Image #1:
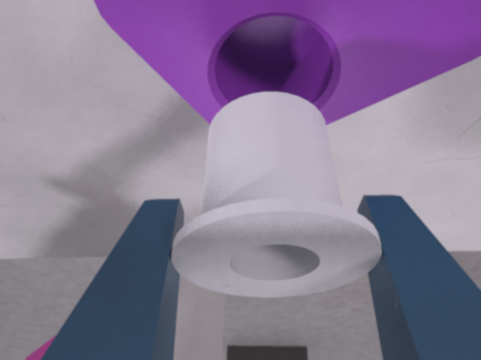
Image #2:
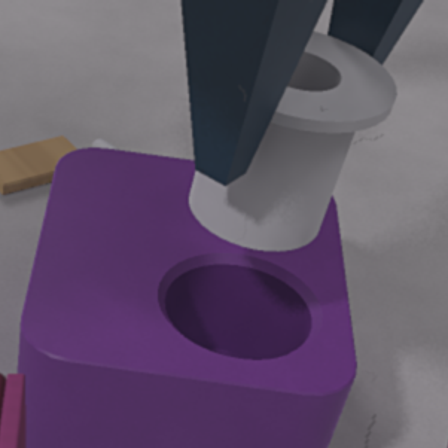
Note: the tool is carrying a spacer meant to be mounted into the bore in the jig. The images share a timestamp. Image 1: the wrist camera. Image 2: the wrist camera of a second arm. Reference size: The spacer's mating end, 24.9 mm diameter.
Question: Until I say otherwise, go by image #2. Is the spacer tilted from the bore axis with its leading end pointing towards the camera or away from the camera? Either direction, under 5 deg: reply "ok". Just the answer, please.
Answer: ok
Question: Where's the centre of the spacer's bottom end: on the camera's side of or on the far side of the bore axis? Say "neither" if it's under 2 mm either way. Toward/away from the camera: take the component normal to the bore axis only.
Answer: neither
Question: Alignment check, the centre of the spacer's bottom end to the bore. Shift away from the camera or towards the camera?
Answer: away
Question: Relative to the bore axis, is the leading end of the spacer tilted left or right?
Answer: left
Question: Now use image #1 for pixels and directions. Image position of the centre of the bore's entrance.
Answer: (273,77)
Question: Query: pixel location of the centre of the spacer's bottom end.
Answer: (266,138)
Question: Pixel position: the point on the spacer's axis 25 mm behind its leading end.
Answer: (273,245)
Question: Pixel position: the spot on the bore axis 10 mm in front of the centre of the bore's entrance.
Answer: (274,103)
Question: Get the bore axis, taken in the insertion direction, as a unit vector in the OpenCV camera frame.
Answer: [0.04, -0.78, 0.62]
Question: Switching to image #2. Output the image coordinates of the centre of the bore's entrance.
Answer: (239,303)
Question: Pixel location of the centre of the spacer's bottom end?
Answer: (254,210)
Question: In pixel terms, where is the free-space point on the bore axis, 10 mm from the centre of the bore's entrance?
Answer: (250,264)
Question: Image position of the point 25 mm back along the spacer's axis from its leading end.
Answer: (292,87)
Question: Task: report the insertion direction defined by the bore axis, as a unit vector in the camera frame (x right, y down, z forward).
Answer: [-0.09, 0.70, 0.70]
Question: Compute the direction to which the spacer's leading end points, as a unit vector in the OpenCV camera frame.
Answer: [-0.13, 0.70, 0.70]
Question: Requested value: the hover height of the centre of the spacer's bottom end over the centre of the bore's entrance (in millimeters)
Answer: 22.9 mm
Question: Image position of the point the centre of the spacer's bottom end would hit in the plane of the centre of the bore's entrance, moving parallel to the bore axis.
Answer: (230,305)
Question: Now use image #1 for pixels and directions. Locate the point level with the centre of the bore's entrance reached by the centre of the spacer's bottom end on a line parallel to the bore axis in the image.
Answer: (265,74)
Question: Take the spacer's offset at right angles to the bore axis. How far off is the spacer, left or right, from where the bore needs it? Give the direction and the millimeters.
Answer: 1.9 mm left
